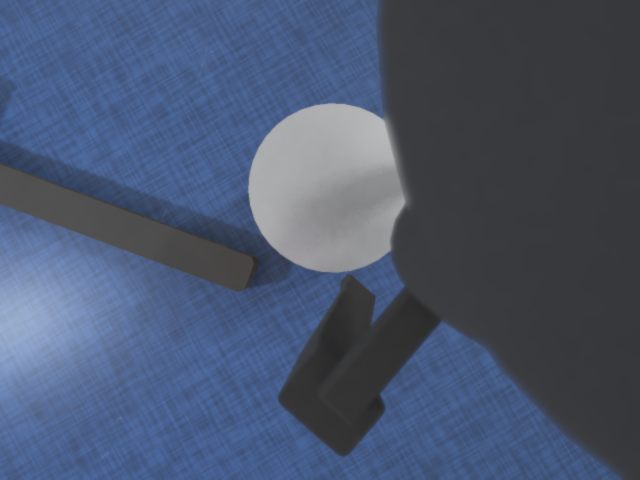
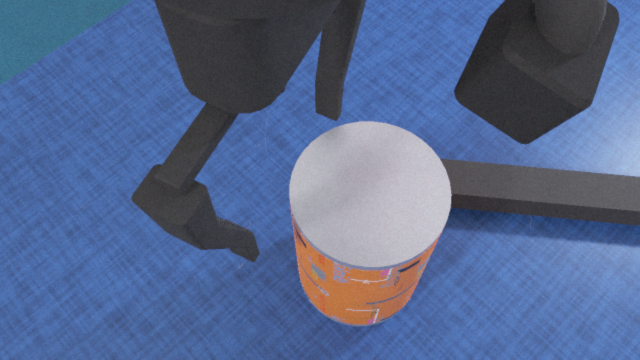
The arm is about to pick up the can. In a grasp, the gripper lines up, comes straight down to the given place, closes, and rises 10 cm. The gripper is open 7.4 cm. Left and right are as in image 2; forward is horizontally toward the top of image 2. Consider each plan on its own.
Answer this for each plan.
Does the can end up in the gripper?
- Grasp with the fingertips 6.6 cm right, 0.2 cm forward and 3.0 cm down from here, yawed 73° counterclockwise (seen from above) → No.
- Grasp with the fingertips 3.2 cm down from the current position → No.
